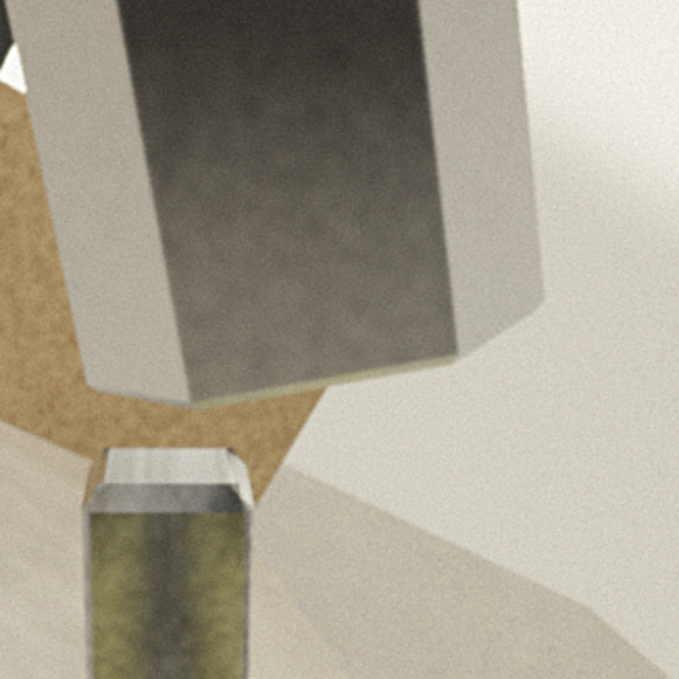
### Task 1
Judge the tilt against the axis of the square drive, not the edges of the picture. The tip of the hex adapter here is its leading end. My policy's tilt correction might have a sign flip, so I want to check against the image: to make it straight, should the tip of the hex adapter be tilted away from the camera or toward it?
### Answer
The tip should be tilted away from the camera.
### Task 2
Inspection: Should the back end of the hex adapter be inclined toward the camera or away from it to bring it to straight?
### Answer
The back end should be inclined 2° toward the camera.
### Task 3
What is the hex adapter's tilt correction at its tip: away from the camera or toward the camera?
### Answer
The tip needs 2° away from the camera.
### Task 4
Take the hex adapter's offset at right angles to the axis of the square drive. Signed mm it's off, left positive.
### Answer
-5 mm
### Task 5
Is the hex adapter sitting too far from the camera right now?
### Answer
No
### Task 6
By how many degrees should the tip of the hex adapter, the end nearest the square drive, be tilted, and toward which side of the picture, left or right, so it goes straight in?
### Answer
11° to the left
